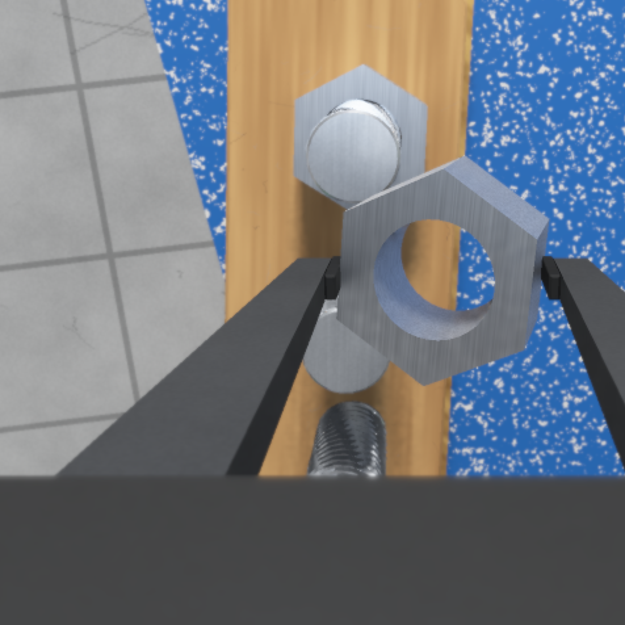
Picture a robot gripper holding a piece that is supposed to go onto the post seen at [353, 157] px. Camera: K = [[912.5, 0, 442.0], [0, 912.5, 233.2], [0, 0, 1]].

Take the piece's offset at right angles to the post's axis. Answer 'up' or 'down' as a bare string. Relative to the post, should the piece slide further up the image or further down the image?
up

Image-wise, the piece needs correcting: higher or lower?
Higher

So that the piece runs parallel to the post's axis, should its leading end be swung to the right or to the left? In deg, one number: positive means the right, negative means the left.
-16

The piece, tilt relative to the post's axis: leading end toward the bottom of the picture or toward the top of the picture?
Up

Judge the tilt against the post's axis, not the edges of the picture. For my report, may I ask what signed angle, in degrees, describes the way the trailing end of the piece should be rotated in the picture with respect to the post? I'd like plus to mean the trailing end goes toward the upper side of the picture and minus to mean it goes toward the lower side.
+2°

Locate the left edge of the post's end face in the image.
(308,157)

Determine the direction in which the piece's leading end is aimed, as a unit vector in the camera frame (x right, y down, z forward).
[0.23, -0.21, 0.95]

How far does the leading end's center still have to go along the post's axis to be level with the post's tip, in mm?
Can't tell exactly when looking along the axis: roughly 22 to 45 mm. A look from the side would settle it.

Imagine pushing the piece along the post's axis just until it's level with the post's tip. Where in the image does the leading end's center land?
(447,230)

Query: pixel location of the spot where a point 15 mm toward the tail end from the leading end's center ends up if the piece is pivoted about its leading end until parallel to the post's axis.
(460,272)
